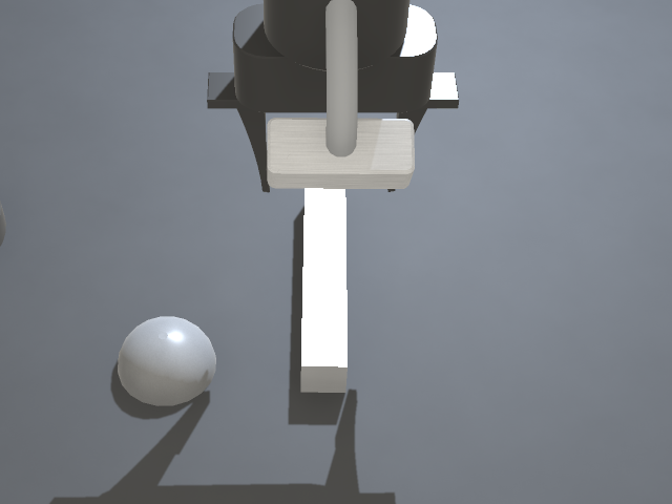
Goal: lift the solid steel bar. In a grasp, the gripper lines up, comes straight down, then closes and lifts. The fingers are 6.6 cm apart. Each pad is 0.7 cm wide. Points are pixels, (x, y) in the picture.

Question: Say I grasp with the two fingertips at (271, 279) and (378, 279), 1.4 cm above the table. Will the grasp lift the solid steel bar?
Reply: Yes
